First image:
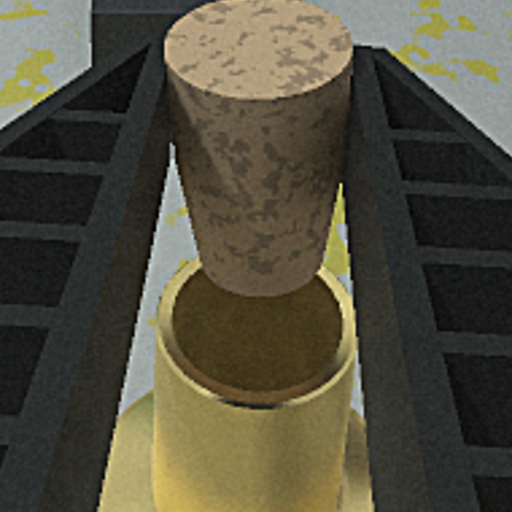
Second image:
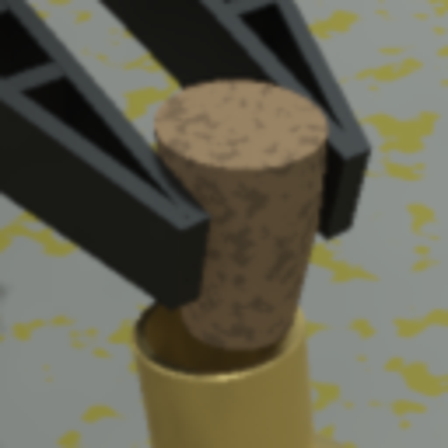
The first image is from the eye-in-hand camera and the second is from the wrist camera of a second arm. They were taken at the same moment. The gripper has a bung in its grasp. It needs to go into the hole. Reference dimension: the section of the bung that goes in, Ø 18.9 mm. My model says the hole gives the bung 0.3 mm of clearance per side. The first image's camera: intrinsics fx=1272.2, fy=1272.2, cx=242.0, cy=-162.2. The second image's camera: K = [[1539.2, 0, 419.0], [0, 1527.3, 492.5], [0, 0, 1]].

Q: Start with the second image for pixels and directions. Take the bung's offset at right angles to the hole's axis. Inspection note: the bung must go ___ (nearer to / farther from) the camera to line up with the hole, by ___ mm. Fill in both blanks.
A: Farther from, 5 mm
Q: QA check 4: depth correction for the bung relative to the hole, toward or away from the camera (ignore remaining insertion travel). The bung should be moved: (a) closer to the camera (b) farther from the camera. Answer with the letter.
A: b
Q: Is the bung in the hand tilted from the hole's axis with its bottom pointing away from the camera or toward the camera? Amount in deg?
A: 2° away
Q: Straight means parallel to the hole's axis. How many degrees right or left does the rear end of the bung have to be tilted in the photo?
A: 6° left.
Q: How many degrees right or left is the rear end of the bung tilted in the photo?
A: 6° right.
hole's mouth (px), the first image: [257, 317]
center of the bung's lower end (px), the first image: [261, 251]
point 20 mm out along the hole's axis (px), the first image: [267, 185]
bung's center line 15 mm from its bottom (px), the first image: [259, 144]
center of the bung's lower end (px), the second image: [239, 315]
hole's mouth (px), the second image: [218, 325]
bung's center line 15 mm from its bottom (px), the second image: [240, 217]
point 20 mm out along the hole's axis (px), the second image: [200, 194]
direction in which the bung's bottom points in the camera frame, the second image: [-0.09, 0.73, 0.68]
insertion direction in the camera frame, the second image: [0.02, 0.75, 0.66]
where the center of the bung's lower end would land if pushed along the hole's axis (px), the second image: [242, 343]
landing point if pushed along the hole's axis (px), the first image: [259, 279]
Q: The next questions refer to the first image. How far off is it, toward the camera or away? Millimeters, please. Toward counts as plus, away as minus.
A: -5 mm
